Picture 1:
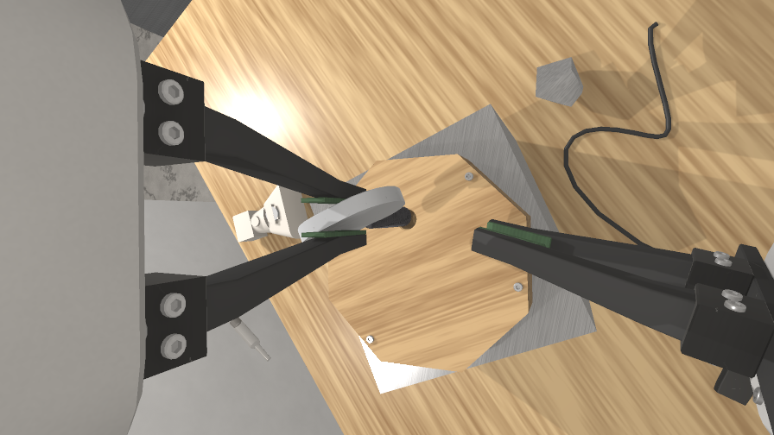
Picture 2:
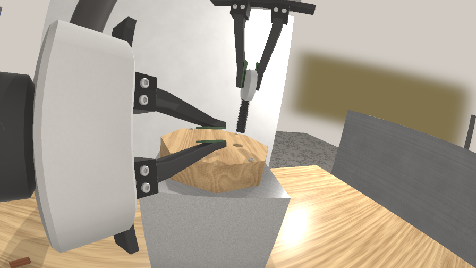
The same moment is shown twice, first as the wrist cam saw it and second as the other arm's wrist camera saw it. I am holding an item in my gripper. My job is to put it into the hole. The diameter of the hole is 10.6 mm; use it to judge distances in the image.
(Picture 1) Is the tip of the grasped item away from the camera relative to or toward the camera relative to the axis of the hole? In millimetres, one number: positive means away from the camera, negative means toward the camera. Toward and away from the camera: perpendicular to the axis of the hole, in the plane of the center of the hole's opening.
-4.1
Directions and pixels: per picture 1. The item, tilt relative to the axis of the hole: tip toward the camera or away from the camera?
toward
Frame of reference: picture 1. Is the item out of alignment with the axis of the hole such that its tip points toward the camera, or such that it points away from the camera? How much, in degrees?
toward, 2.5 deg
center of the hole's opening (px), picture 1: (406, 219)
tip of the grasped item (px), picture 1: (402, 216)
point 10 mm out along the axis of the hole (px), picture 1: (399, 219)
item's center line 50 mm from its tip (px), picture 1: (347, 217)
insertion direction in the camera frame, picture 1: [0.40, 0.00, 0.92]
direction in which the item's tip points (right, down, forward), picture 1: [0.44, 0.00, 0.90]
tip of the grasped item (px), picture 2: (240, 131)
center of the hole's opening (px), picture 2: (237, 145)
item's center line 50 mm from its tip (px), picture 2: (248, 82)
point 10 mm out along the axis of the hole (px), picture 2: (238, 136)
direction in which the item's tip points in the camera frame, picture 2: [-0.16, 0.97, 0.20]
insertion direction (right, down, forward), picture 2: [-0.15, 0.96, 0.25]
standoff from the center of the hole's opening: 15.8 mm
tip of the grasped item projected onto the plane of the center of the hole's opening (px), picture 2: (238, 146)
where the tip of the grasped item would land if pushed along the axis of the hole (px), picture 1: (413, 216)
